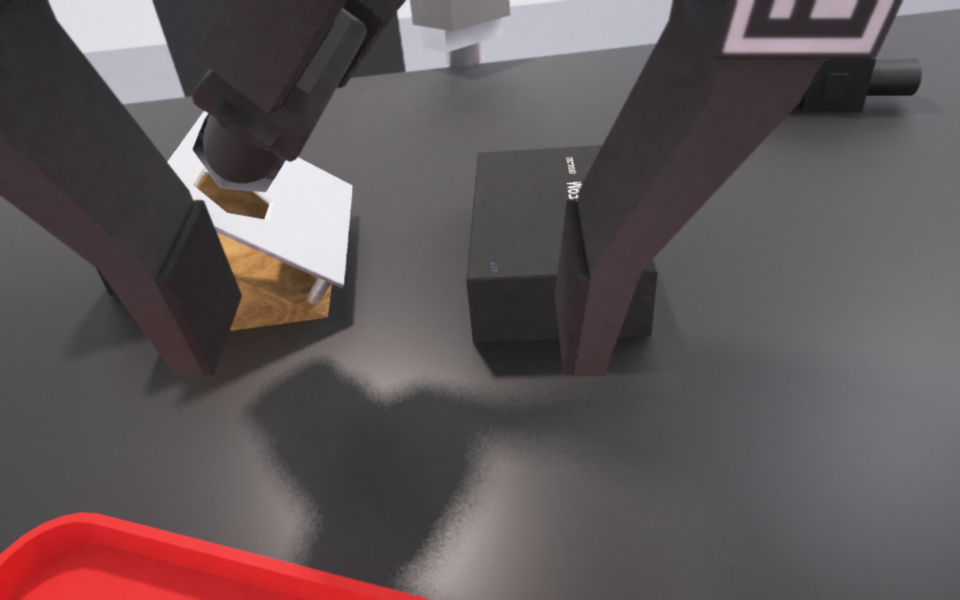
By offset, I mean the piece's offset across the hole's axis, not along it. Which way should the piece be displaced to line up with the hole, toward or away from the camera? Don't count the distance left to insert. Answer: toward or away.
away
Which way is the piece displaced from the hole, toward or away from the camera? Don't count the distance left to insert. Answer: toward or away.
toward
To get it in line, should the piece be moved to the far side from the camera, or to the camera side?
To the far side from the camera, 19.1 mm.
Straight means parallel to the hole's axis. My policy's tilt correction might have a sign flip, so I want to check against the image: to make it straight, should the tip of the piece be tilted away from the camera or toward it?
The tip should be tilted toward the camera.
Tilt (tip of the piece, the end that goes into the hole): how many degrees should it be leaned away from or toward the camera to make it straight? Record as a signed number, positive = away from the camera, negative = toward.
-29.5°
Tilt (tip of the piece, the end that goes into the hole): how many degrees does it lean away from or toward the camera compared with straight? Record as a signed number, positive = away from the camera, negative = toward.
29.5°
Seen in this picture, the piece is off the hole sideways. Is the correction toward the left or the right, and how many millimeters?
Toward the right, 4.0 mm
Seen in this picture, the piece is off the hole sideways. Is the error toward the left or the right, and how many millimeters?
Toward the left, 4.0 mm
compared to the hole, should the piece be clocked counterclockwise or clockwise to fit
counterclockwise
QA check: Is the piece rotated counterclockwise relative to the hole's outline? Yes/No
No
